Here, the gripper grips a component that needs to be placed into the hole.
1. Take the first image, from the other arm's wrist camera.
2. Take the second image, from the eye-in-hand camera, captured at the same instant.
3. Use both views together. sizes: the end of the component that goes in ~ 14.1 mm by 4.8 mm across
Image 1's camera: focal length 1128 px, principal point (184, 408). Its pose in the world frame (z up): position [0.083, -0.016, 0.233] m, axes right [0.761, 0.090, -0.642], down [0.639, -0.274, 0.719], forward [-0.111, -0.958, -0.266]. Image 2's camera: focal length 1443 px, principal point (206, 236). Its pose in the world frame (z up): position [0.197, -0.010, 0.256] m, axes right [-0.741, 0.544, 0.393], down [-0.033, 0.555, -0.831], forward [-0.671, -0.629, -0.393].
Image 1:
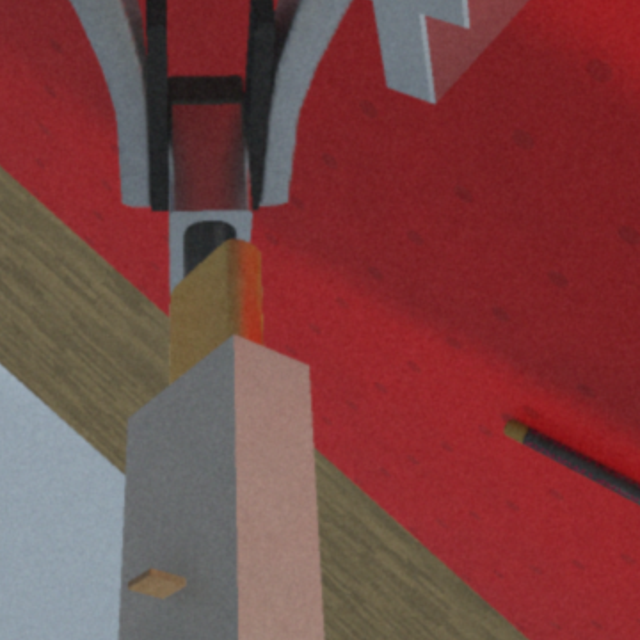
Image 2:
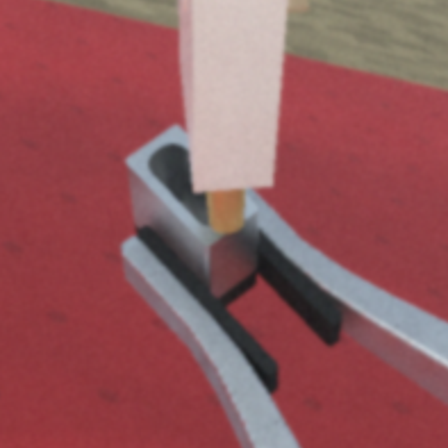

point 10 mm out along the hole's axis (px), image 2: (189, 147)
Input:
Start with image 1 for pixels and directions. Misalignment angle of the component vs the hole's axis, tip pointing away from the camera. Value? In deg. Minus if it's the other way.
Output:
0
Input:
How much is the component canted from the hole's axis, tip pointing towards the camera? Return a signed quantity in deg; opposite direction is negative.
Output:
0
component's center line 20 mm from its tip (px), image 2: (225, 108)
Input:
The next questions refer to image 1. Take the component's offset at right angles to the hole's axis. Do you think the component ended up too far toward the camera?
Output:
Yes
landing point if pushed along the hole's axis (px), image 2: (223, 219)
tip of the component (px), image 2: (223, 191)
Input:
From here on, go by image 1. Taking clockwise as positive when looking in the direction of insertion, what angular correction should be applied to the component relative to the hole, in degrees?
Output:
-34°
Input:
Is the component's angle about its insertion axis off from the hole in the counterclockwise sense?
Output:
No.
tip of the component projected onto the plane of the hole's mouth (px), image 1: (212, 222)
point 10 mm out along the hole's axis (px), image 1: (211, 325)
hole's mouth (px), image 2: (191, 184)
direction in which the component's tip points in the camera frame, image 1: [0.01, -0.85, 0.53]
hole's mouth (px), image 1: (209, 261)
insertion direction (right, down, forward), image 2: [0.02, 0.49, 0.87]
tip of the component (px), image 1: (214, 272)
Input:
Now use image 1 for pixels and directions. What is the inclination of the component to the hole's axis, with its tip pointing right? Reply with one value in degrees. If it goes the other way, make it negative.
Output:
2
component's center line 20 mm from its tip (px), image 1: (214, 416)
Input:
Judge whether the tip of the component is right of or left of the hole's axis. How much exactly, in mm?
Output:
1 mm right
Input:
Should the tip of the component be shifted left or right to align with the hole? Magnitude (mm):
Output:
1 mm left
